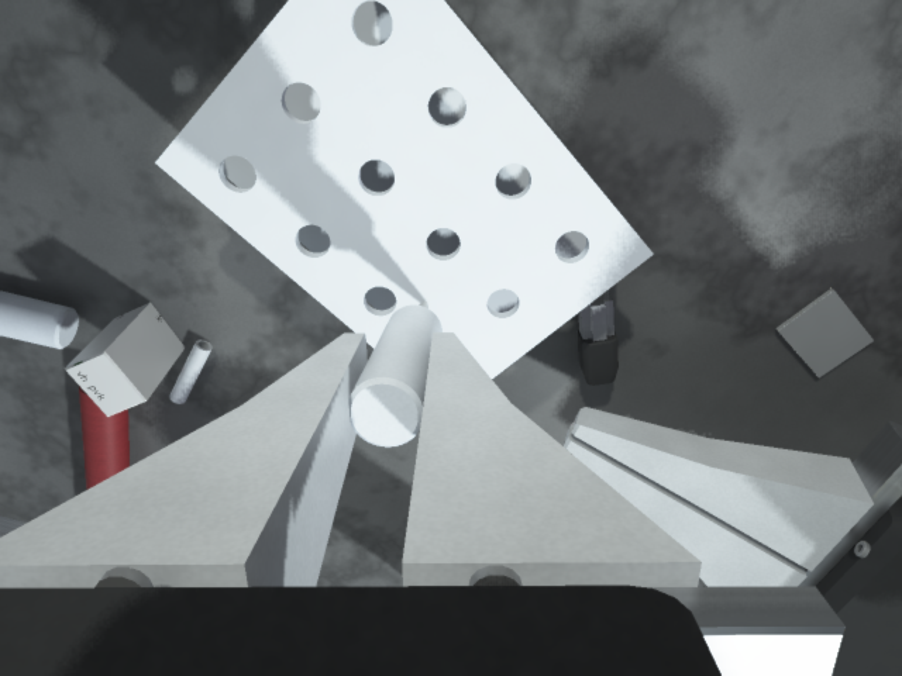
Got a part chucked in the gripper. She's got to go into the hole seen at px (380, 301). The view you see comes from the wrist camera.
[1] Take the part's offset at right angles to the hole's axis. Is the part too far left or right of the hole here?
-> right

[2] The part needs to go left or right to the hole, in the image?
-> Left

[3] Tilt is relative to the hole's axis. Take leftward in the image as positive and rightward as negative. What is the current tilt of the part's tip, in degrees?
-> -6°

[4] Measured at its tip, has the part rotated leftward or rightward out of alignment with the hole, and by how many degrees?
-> Rightward, 6°

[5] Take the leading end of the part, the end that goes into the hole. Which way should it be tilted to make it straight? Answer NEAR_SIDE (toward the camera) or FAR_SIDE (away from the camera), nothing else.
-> NEAR_SIDE

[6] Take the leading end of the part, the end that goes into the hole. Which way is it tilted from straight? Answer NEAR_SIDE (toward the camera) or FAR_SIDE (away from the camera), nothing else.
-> FAR_SIDE
